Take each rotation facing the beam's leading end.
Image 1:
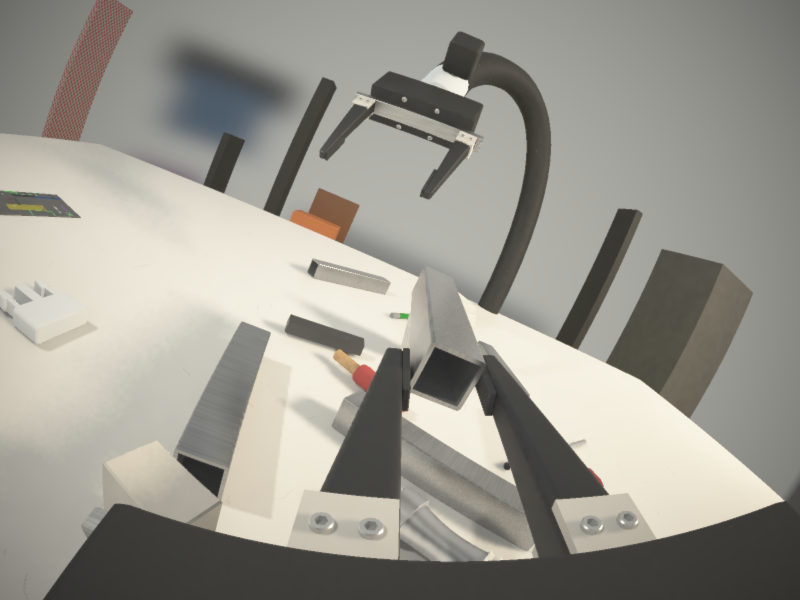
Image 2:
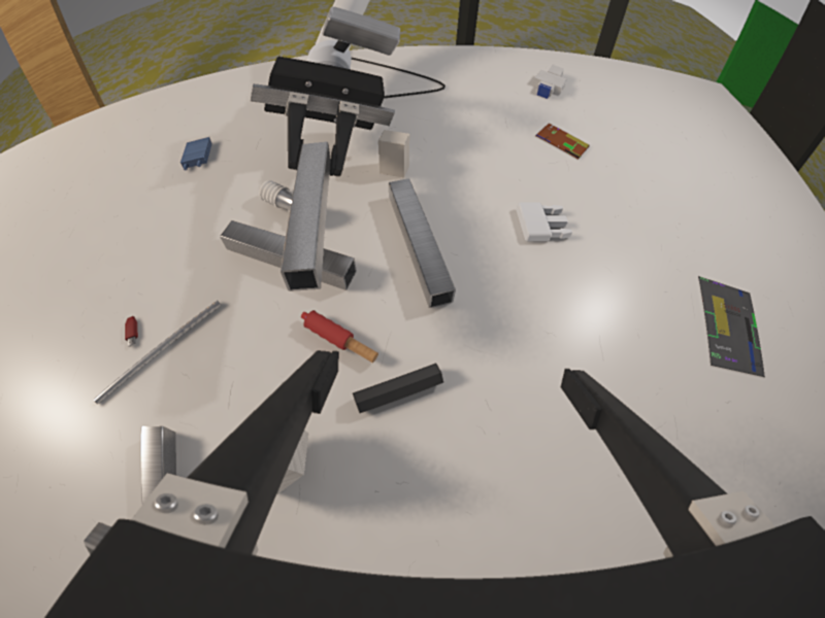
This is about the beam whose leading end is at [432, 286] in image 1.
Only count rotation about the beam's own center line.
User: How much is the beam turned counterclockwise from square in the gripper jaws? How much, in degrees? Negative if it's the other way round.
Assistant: +19
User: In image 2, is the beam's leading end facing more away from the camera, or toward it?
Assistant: Toward
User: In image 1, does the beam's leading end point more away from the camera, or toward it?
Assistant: Away
